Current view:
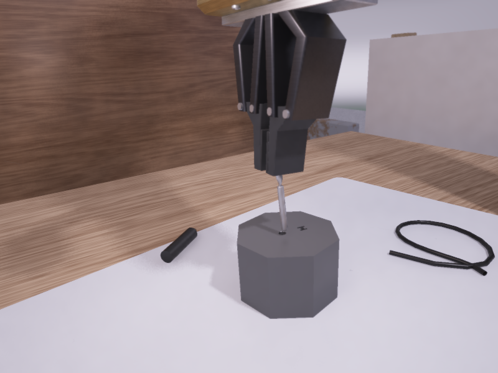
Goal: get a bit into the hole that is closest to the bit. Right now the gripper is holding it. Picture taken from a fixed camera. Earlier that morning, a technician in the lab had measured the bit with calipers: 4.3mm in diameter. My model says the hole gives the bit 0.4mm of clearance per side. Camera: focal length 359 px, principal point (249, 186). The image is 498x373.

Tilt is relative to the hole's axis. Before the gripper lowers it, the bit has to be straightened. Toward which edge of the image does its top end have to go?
Right
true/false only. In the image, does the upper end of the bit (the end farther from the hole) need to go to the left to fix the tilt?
false
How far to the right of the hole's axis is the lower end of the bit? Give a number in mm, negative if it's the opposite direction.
+1.7
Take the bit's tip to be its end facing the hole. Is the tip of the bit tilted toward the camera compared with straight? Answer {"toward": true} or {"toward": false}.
{"toward": true}
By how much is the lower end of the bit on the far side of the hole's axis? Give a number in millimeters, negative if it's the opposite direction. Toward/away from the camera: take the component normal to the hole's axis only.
-3.9
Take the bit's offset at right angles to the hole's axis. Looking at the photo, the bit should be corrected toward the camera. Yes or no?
No
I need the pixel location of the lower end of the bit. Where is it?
(284, 229)
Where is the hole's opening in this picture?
(282, 233)
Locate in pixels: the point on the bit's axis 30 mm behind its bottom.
(280, 186)
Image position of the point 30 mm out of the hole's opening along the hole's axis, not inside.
(281, 191)
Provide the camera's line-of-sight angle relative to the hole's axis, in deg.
62.7°
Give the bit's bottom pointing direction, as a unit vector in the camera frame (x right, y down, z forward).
[0.12, 0.97, 0.23]
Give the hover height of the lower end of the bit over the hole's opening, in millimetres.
4.5 mm
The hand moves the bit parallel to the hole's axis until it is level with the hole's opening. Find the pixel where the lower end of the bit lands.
(284, 235)
